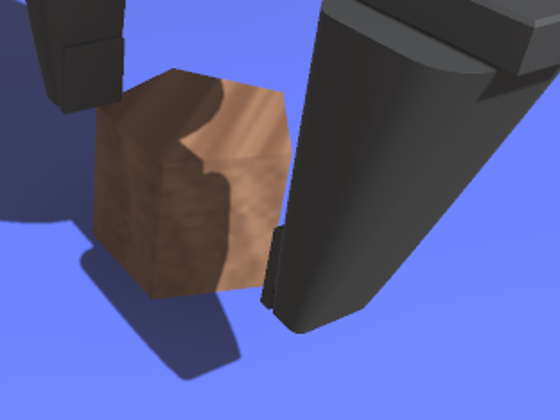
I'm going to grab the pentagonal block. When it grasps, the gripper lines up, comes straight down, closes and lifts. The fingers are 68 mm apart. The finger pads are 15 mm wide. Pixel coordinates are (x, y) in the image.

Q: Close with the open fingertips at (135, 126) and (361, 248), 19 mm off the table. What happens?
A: It's held firmly, and lifts cleanly.
